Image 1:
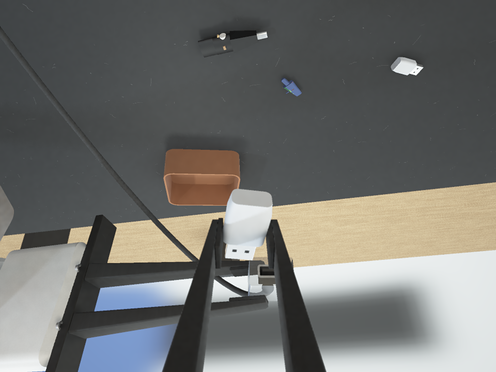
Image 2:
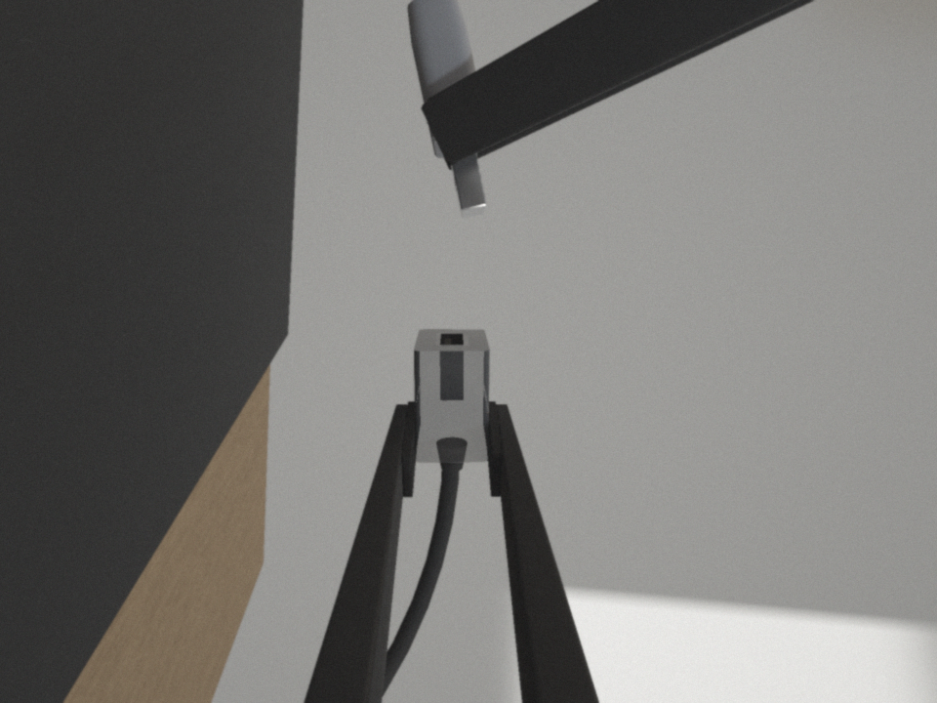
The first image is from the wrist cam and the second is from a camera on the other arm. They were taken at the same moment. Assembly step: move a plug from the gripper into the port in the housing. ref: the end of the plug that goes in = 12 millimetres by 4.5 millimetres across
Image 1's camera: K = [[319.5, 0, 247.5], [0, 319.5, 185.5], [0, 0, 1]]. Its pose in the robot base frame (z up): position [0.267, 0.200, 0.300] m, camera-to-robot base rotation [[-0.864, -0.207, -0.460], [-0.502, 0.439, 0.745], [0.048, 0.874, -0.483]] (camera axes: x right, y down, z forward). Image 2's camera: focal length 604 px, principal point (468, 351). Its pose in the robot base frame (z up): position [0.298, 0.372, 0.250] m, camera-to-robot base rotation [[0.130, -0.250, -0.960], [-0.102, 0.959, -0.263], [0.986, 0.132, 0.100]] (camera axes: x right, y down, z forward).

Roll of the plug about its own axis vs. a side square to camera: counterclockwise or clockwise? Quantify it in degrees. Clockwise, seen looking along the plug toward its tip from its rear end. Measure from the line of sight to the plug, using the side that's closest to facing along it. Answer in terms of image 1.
11 degrees counterclockwise

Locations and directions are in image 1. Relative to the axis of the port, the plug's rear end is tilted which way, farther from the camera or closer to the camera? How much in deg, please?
13 degrees farther

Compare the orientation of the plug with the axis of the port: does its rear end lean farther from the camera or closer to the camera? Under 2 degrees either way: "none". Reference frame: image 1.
Farther

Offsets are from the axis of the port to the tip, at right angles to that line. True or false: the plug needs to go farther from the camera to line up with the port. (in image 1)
True

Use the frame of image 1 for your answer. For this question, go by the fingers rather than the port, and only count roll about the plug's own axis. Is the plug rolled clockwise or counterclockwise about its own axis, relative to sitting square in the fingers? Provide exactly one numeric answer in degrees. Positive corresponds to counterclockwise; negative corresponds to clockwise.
1

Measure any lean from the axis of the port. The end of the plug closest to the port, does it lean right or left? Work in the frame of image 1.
It leans left.

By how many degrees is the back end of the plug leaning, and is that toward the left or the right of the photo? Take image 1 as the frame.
5°, toward the right.
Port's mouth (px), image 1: (271, 271)
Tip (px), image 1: (238, 255)
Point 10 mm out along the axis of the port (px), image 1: (273, 262)
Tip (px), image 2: (473, 212)
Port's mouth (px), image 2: (451, 339)
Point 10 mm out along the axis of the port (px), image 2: (451, 293)
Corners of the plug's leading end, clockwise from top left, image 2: (461, 210), (487, 204), (484, 213), (461, 218)
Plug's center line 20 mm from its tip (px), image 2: (450, 99)
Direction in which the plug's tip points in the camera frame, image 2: [0.21, 0.97, 0.10]
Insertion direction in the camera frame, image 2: [-0.01, 0.97, 0.22]
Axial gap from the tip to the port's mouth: 27 mm
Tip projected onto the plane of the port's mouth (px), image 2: (472, 357)
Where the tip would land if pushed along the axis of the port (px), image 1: (238, 278)
